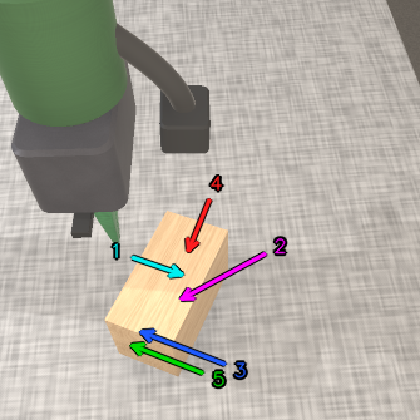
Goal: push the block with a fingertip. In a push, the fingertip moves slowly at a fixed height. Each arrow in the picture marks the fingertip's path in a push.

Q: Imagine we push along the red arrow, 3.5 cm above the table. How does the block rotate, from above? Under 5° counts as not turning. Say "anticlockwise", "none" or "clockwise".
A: none
